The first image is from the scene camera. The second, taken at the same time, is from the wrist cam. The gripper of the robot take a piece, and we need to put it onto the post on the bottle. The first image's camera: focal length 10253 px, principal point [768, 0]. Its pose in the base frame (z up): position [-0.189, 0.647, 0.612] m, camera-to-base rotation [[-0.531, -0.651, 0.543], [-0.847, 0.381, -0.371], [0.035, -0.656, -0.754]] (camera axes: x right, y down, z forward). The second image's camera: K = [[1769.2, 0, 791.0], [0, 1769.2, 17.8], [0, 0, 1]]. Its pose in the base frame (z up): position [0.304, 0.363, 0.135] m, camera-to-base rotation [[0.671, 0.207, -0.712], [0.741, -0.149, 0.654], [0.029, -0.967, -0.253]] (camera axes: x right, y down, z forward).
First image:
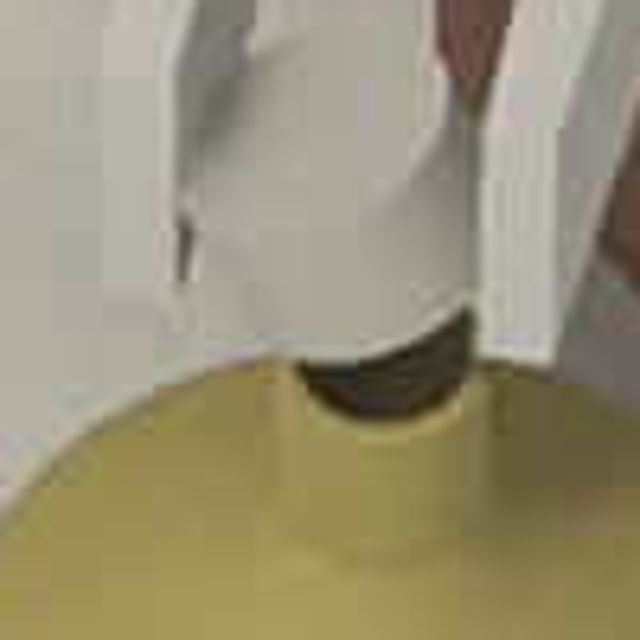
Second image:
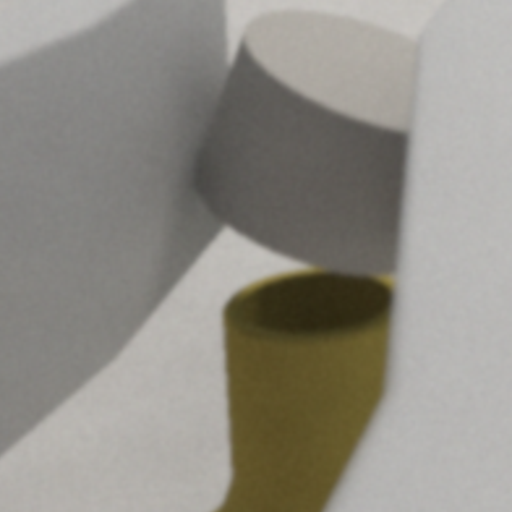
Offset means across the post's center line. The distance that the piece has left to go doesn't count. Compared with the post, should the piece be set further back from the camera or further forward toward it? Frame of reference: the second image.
Further back

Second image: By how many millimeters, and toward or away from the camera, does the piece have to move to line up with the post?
1.8 mm away from the camera.

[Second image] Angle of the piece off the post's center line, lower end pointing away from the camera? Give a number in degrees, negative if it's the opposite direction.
7.2

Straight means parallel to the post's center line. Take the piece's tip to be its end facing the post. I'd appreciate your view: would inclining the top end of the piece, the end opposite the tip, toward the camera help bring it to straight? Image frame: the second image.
No

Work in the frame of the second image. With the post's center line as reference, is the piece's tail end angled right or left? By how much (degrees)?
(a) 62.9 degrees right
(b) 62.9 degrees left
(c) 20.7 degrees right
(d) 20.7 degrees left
c
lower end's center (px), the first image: [375, 254]
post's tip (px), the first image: [382, 355]
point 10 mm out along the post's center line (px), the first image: [383, 260]
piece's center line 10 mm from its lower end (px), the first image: [321, 153]
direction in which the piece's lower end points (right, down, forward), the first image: [0.33, 0.68, 0.65]
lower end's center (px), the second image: [319, 208]
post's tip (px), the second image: [317, 300]
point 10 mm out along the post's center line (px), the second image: [312, 182]
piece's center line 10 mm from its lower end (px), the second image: [362, 95]
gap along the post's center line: 8.5 mm
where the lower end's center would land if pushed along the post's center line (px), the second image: [323, 309]
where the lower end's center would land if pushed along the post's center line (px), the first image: [374, 334]
